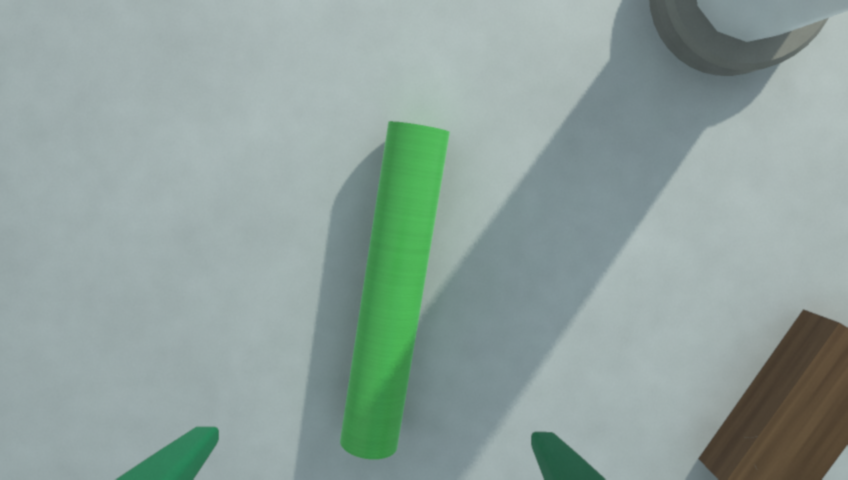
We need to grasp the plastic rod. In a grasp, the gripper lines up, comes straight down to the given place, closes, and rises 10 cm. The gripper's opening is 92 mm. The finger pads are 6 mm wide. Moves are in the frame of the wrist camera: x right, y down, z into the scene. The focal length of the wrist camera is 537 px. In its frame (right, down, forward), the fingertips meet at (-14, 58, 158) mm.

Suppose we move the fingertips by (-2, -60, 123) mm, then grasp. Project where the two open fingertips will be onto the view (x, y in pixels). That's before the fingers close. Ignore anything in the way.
(304, 234) and (480, 237)

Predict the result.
It's held firmly, and lifts cleanly.
